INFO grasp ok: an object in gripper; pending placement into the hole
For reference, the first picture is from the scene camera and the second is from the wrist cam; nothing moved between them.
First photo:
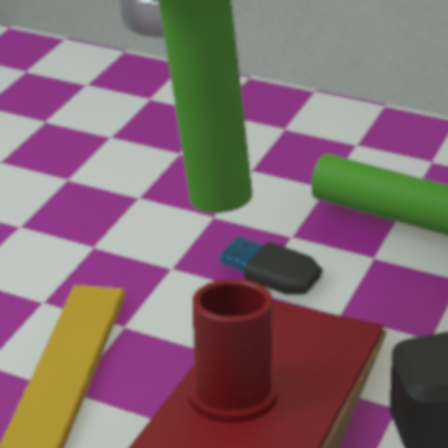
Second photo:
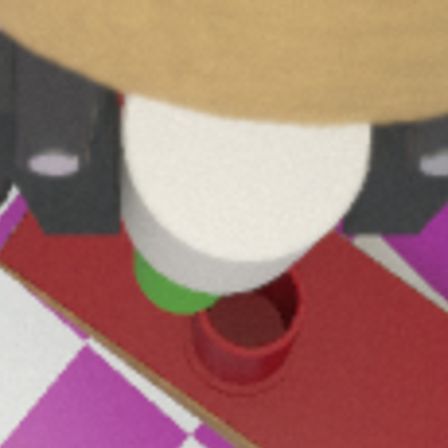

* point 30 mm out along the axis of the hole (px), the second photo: (263, 252)
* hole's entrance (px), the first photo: (232, 298)
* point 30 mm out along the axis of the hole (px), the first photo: (232, 197)
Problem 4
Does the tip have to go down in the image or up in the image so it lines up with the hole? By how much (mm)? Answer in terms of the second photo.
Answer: 0.0 mm
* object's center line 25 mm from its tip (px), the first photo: (210, 111)
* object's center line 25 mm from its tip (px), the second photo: (196, 236)
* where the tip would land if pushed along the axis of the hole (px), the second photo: (182, 298)
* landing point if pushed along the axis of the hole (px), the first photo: (222, 274)
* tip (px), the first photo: (221, 196)
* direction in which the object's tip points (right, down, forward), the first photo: [0.05, 0.78, 0.63]
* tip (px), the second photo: (183, 262)
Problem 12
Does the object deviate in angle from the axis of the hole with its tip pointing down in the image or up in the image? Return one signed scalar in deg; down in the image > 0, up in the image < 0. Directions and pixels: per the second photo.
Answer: -7
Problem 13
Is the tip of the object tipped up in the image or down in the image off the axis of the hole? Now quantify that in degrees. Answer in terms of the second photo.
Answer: up, 7 degrees
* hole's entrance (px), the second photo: (251, 298)
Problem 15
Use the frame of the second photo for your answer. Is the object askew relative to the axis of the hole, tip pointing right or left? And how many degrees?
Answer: left, 4 degrees
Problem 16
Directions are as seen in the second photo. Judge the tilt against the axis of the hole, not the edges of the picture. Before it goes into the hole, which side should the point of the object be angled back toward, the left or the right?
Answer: It should be angled back toward the right.
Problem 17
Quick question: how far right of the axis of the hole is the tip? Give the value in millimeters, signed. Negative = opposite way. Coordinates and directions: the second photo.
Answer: -13.3
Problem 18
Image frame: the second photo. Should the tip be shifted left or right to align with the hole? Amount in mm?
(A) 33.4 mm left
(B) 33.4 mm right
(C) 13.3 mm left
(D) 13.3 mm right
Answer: D
